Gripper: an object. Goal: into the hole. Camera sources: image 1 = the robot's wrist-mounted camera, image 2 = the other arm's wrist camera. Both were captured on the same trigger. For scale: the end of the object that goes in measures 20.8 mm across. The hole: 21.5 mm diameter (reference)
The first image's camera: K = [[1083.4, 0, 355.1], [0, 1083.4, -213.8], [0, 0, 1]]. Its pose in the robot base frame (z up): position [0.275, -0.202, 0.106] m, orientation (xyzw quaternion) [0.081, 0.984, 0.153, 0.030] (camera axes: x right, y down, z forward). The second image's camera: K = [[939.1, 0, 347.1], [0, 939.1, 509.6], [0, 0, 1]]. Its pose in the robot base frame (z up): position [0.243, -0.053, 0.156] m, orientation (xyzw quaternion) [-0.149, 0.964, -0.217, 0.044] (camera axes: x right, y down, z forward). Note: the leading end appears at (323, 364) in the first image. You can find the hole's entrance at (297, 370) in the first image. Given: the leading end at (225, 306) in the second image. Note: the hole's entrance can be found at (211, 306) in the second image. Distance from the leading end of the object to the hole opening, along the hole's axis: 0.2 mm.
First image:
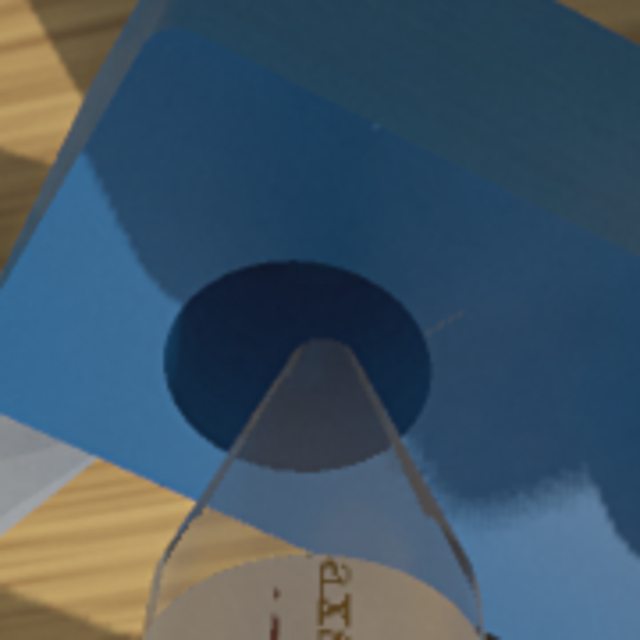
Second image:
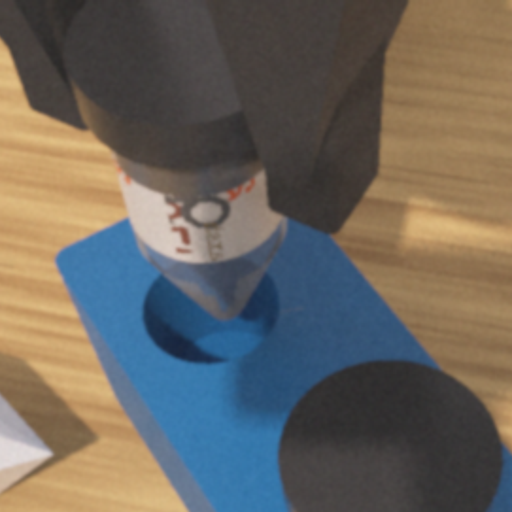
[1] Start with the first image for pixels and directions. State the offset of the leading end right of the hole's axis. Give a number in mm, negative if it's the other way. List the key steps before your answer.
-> Leading end at (323, 364), hole at (297, 370)
Gap along the axis ≈ 0.2 mm
Pushed straight in, it lands at (323, 362)
Its miss has a component of 25.8 px right
Scale that way ≈ 12.57 px/mm
Offset = 25.8 / 12.57 = 2.1 mm
Answer: +2.1
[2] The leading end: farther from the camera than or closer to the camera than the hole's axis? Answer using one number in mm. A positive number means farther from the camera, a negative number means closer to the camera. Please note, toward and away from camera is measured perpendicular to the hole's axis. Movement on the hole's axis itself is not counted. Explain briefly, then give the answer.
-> The first image: leading end at (323, 364), hole at (297, 370)
The second image: leading end at (225, 306), hole at (211, 306)
Let g be the gap along the axis, d the offset away from the first image's camera, and s the offset to the right in the first image
s ≈ 2.1 mm
In the first image it looks -0.6 mm out along the axis: 0.72 g + 0.69 d - 0.01 s = -0.6
In the second image it looks -0.4 mm out along the axis: 0.63 g - 0.53 d - 0.57 s = -0.4
Solving: g = 0.3 mm, d = -1.1 mm
Answer: -1.1
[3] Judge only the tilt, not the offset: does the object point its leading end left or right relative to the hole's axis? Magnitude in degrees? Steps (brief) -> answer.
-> Leading end at (323, 364)
10 mm back along its center line: (319, 480)
If it were straight, that would be at (314, 480)
The difference has a component of 4.9 px right
At about 14.21 px/mm, that's 4.9 / 14.21 = 0.3 mm
Its tail end leans asin(0.3 / 10) = 2° that way, so its leading end points left
Answer: 2° left
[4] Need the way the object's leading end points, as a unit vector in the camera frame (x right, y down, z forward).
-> [0.00, -0.31, 0.95]
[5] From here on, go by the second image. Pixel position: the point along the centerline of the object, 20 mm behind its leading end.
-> (209, 216)
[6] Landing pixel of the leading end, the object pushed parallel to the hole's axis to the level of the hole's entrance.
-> (225, 307)
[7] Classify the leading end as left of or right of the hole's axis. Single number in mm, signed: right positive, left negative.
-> +2.2
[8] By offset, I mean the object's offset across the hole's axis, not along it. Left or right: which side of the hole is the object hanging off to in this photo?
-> right
